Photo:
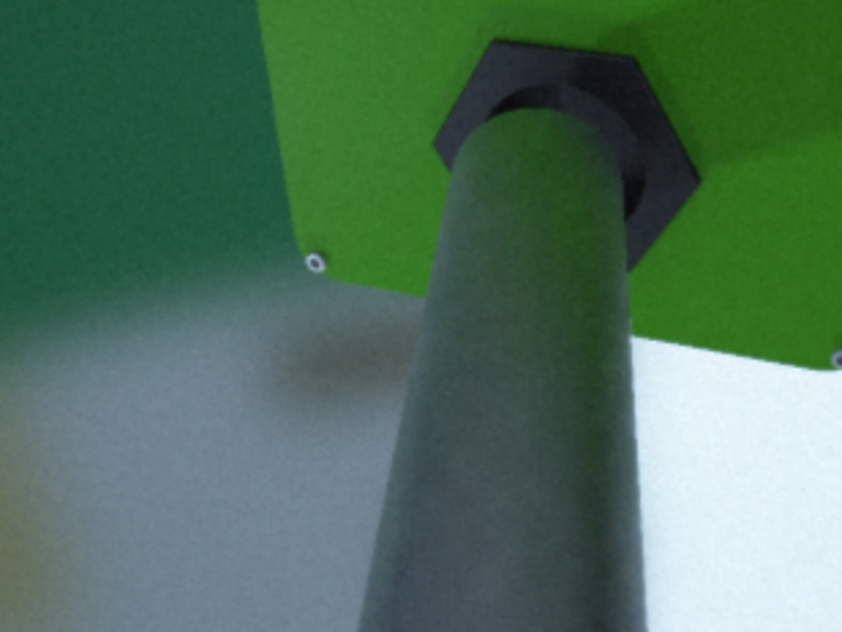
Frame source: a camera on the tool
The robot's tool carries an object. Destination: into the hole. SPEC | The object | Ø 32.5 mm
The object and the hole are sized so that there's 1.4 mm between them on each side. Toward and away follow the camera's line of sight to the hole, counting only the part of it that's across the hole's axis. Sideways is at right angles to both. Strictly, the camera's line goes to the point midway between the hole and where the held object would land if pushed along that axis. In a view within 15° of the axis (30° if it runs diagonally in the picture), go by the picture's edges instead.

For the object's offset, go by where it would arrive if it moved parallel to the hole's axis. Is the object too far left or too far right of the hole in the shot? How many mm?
Left, 1.7 mm
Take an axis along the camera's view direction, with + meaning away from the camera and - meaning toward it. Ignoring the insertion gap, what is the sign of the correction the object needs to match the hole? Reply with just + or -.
+
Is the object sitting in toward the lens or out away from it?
in
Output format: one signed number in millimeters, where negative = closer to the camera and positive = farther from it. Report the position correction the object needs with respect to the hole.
2.9
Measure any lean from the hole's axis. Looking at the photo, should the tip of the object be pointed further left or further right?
It should be pointed further right.
